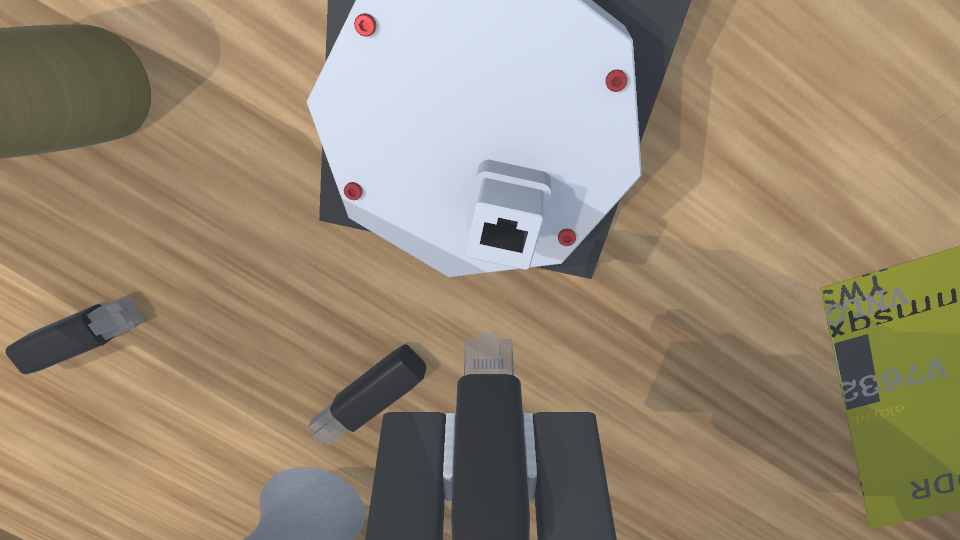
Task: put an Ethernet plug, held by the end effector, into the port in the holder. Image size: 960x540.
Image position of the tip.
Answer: x=488, y=348
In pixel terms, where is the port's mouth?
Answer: x=503, y=237
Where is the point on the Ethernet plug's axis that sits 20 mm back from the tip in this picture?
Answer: x=489, y=410
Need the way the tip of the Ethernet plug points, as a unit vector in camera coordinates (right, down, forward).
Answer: [0.00, -0.59, 0.81]
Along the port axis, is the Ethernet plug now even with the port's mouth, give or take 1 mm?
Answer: No
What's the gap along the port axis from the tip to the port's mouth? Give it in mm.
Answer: 25 mm
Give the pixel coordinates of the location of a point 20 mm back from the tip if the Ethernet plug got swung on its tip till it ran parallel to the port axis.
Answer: x=480, y=406
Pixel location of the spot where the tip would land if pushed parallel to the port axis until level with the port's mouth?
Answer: x=496, y=291
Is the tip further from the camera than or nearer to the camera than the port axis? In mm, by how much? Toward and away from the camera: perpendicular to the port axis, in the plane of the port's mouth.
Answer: 18 mm further
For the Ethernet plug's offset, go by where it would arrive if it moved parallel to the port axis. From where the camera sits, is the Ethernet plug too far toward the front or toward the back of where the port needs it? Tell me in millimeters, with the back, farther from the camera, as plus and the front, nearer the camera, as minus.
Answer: +18 mm
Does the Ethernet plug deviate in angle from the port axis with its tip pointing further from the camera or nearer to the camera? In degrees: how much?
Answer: 3° nearer
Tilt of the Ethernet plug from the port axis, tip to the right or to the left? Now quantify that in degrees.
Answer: 6° left
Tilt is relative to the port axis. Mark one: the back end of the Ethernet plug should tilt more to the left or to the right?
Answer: left
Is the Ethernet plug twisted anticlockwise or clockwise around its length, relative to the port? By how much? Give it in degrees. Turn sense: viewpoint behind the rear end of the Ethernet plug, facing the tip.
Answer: 11° anticlockwise
